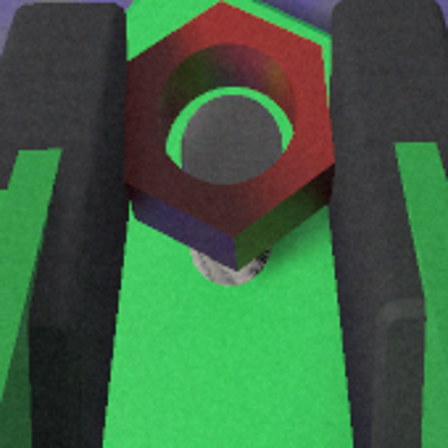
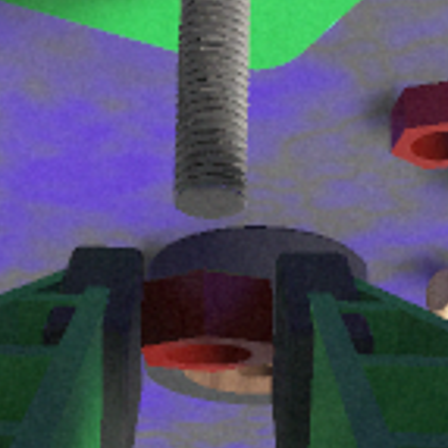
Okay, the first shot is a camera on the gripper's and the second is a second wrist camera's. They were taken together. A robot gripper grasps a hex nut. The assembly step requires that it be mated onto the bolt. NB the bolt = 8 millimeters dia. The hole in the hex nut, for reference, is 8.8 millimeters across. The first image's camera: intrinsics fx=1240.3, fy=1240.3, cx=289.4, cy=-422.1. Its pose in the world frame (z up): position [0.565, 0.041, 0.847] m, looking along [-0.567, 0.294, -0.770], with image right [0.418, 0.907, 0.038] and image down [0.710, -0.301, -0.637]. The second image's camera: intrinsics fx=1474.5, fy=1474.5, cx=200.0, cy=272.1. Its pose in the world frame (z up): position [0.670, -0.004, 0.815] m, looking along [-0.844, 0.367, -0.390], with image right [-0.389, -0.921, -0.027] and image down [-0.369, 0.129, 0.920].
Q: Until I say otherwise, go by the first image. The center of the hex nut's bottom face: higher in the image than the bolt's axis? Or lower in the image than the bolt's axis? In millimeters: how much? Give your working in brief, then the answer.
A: Leading end at (231, 152), bolt at (231, 145)
Gap along the axis ≈ 11.1 mm
Pushed straight on, it lands at (230, 194)
Its miss has a component of 48.5 px down in the image
Scale that way ≈ 14.41 px/mm
Offset = 48.5 / 14.41 = 3.4 mm
=> lower, 3.4 mm

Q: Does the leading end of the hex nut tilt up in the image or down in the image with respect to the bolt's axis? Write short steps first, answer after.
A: Leading end at (231, 152)
10 mm back along its center line: (224, 89)
If it were straight, that would be at (231, 105)
The difference has a component of 16.3 px up in the image
At about 17.04 px/mm, that's 16.3 / 17.04 = 1.0 mm
Its back end leans asin(1.0 / 10) = 6° that way, so its leading end points down in the image
=> down
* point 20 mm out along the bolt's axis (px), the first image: (232, 55)
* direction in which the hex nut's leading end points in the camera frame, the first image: [0.00, 0.71, 0.71]
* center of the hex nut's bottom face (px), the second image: (207, 289)
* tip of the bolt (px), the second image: (209, 204)
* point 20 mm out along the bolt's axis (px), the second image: (204, 384)
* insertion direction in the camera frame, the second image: [0.03, -0.92, 0.39]
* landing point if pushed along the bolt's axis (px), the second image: (210, 190)

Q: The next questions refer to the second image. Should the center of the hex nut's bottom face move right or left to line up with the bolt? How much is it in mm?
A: left, 0.1 mm

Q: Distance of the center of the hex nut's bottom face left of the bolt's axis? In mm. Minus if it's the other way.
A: -0.1
